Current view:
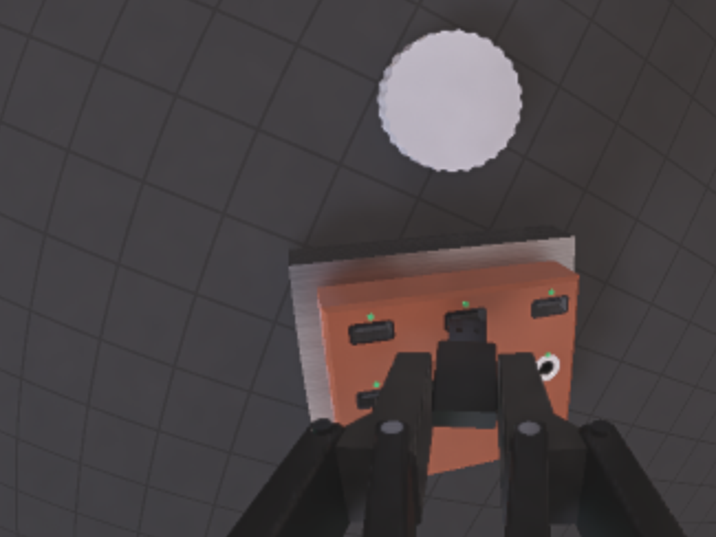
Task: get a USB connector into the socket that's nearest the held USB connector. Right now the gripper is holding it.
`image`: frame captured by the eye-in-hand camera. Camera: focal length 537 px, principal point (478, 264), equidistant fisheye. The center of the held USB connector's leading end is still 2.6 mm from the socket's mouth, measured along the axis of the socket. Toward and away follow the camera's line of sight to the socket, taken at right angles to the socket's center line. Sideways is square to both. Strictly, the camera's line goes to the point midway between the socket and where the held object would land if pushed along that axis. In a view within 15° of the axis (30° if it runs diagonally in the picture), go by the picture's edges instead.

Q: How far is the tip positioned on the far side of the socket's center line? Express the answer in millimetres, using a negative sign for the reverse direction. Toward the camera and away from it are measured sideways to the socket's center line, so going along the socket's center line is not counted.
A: 0.5
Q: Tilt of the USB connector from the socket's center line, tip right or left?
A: Right
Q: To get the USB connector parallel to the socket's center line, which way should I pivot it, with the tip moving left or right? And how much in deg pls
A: Left, 25.4°
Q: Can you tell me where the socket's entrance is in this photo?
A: (465, 319)
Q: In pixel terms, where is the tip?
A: (468, 324)
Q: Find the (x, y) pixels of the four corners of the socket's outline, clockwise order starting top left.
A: (446, 314), (483, 309), (483, 324), (446, 329)
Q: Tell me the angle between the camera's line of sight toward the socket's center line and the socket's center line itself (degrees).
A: 29.9°
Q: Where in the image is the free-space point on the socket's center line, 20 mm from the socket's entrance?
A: (487, 345)
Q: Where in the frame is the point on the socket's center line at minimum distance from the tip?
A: (468, 322)
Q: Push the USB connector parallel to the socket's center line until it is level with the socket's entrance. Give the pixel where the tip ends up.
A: (465, 321)
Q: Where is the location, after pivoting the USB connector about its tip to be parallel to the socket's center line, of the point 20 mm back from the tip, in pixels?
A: (490, 351)
